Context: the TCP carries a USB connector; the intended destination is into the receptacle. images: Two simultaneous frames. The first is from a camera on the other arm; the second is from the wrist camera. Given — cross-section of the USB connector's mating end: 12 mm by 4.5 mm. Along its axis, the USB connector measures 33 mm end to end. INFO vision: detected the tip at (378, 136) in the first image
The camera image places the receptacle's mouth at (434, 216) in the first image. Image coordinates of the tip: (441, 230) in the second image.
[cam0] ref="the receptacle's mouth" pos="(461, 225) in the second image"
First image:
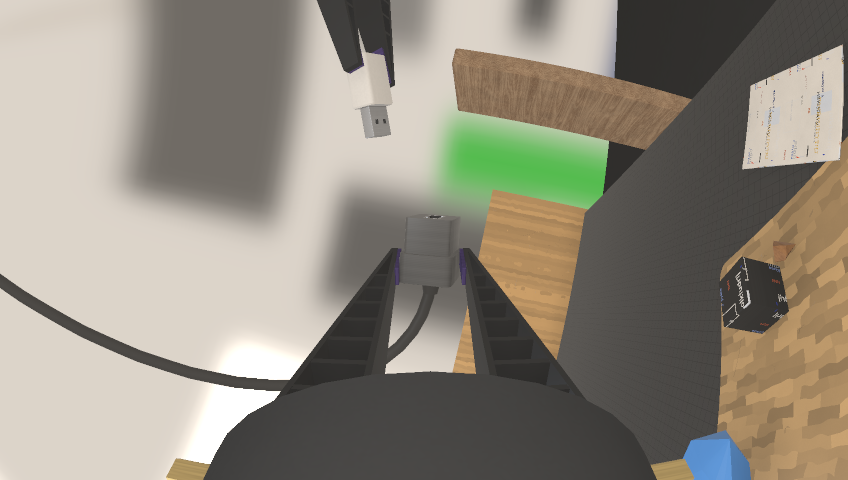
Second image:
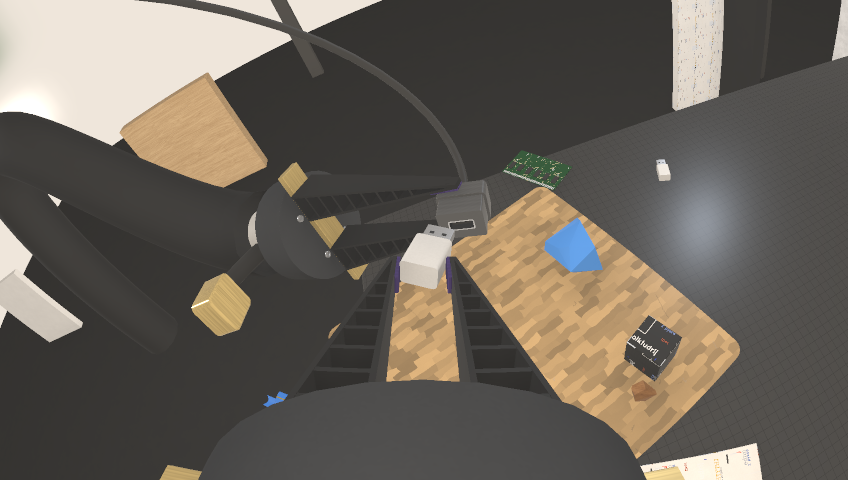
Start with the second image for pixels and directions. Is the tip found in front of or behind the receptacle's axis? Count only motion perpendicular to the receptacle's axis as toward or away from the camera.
In front

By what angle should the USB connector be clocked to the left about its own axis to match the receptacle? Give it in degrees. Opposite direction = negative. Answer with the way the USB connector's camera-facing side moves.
16

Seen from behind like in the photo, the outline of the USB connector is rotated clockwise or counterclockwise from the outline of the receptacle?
clockwise

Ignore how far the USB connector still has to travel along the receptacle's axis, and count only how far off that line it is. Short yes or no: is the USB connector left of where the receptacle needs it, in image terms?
Yes

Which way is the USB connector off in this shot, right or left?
It's off to the left.

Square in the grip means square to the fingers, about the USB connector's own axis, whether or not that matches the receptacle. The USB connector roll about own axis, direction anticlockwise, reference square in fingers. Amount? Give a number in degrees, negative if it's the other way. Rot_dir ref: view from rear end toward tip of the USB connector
-3

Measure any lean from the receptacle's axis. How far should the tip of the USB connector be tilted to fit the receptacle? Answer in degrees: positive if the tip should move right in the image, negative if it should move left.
-10°

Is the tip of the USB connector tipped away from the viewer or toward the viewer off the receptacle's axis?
Away

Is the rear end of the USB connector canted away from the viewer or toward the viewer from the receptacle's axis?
Toward
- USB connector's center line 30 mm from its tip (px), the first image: (365, 63)
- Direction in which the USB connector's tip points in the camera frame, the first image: [0.17, 0.97, 0.19]
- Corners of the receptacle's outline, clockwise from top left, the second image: (449, 222), (472, 220), (474, 227), (451, 229)
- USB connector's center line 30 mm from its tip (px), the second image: (420, 271)
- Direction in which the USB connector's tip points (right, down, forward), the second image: [0.30, -0.53, 0.79]
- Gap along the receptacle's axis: 30.2 mm
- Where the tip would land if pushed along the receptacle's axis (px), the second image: (448, 189)
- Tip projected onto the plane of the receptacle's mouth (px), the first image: (374, 213)

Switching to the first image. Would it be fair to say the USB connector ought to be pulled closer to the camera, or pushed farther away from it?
pulled

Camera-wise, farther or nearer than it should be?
Farther

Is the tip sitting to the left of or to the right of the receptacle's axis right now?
Left

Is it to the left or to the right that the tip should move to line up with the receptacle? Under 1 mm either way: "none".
Right
